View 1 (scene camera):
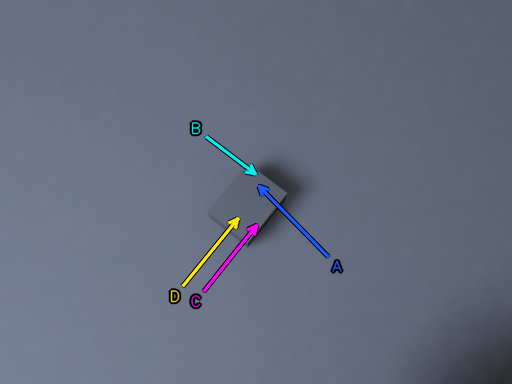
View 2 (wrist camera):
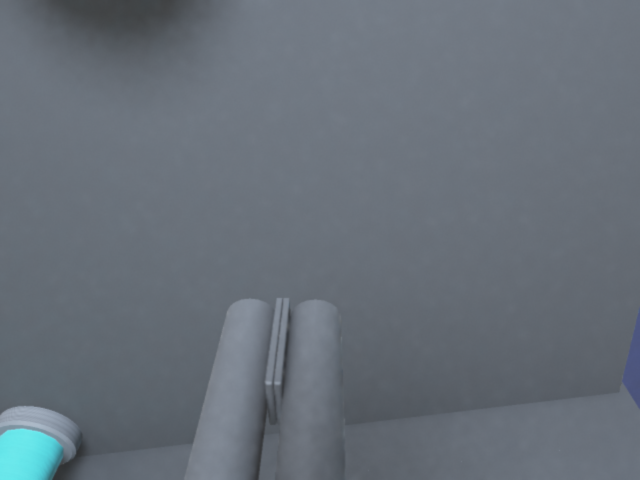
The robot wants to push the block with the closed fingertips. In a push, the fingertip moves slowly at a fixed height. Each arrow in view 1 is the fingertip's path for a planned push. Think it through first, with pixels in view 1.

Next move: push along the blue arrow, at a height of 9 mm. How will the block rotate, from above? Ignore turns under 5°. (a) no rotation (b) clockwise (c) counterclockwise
Center of mass: (247, 206)
Path: (327, 256) to (259, 186)
Looking along the push, its line passes 9 mm right of the center of mass.
Pushing on the right turns it counterclockwise.
Answer: c
